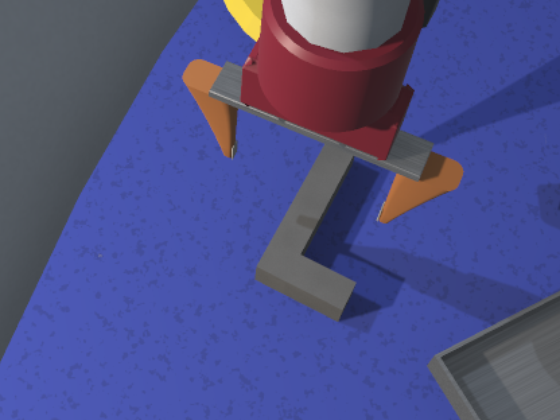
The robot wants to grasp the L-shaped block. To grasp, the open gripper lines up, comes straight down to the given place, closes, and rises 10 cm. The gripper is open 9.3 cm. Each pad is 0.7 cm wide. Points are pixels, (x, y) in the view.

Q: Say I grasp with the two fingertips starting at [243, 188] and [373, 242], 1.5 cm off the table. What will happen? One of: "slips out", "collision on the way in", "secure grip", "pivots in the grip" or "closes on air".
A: secure grip
